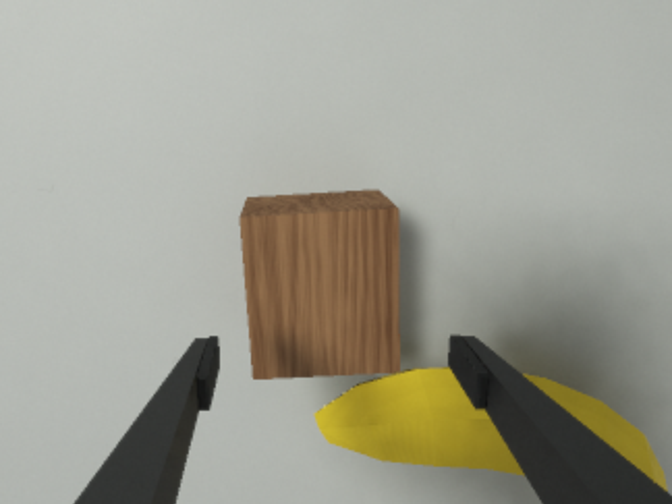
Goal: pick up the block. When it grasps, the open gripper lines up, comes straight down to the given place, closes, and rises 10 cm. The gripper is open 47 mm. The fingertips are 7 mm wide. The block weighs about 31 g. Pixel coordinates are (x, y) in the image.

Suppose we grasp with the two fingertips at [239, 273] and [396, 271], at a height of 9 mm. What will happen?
It's held firmly, and lifts cleanly.
